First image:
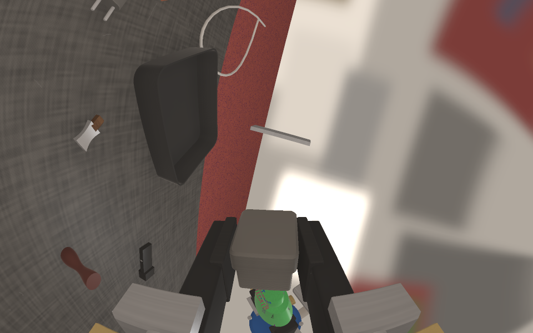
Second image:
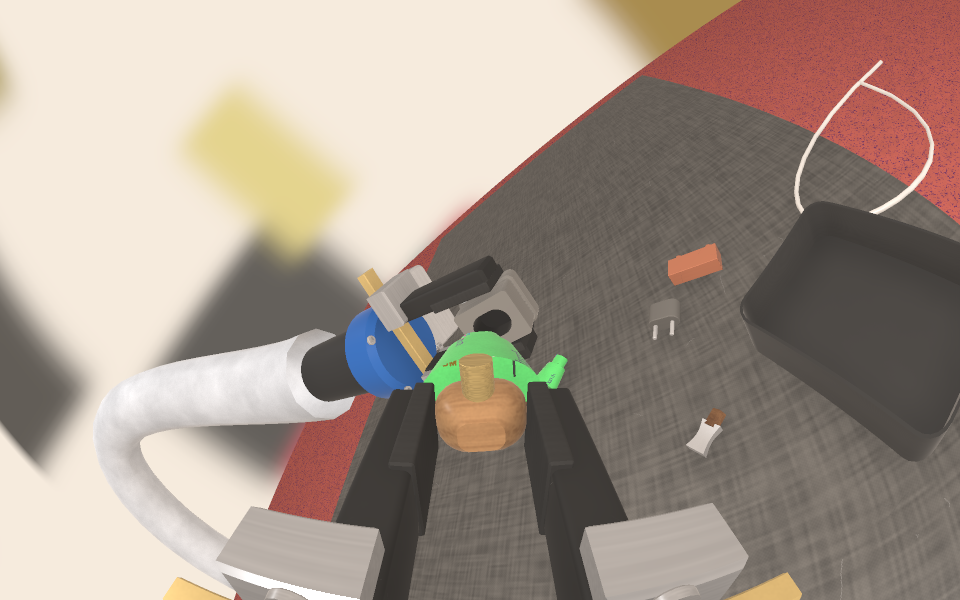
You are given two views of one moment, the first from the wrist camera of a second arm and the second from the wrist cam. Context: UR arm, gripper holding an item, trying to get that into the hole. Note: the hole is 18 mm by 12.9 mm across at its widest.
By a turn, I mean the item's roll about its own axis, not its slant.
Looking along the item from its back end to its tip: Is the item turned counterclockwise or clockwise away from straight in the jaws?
counterclockwise
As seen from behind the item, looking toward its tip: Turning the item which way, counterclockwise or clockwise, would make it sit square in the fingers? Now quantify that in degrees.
clockwise, 4 degrees
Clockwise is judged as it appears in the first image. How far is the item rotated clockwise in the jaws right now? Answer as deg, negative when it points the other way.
4
